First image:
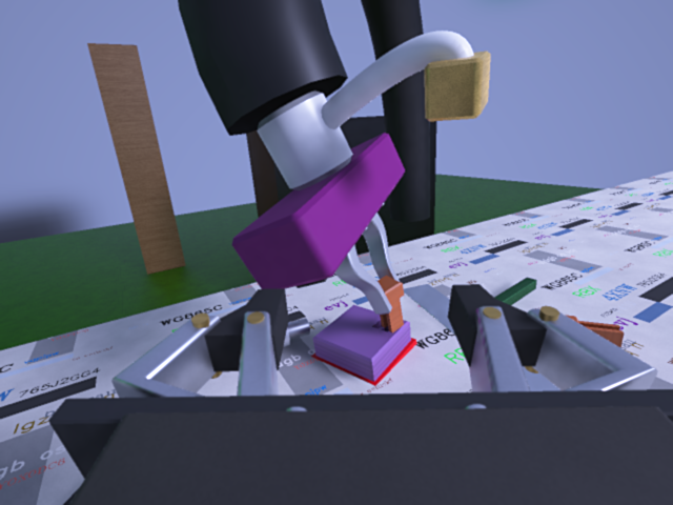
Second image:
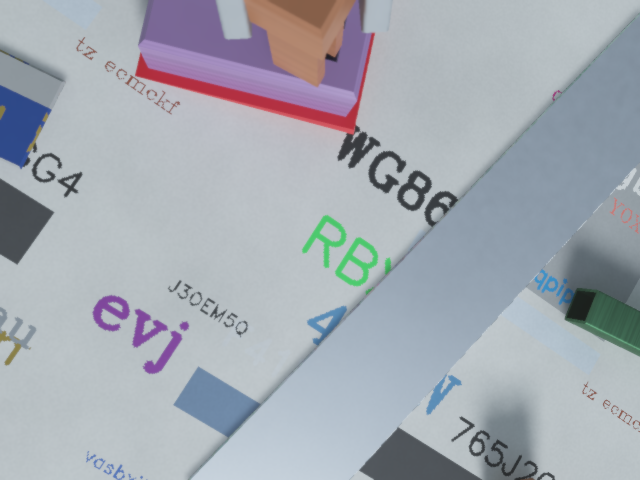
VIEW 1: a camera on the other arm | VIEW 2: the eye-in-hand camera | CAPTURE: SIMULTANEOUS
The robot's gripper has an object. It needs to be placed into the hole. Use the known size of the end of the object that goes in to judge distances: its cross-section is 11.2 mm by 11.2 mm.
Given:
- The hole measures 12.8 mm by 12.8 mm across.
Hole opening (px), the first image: (384,324)
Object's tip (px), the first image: (392,325)
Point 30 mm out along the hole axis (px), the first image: (381,288)
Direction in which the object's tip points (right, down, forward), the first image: [0.20, 0.86, 0.47]
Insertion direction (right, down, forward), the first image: [0.12, 0.91, 0.39]
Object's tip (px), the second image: (307,54)
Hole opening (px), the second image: (315,27)
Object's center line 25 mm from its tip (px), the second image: (305,5)
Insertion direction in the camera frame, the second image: [-0.12, 0.03, 0.99]
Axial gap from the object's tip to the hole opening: 0.19 cm
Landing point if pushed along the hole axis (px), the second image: (306,57)
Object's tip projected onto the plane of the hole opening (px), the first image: (392,327)
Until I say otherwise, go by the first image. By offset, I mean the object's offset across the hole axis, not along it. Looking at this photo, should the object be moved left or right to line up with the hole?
It should be moved left.
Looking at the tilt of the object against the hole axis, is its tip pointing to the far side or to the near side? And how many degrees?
Far side, 6°
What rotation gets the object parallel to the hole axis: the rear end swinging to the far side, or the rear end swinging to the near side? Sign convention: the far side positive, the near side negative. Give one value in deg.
6
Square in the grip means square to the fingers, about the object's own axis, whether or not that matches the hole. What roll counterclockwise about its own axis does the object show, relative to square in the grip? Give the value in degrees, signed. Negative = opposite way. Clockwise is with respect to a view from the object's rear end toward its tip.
-32
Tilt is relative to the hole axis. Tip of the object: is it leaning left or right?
Right.
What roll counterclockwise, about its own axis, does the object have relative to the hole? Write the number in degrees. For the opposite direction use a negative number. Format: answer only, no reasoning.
-17
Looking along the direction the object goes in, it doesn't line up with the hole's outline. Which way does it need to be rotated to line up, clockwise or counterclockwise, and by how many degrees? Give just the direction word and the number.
counterclockwise 17
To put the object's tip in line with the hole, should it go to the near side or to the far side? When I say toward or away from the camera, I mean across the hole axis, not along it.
Far side
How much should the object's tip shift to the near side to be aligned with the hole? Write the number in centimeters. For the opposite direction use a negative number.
-0.43
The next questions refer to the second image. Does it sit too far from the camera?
No.
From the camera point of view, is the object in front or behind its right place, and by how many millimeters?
In front, 7.2 mm
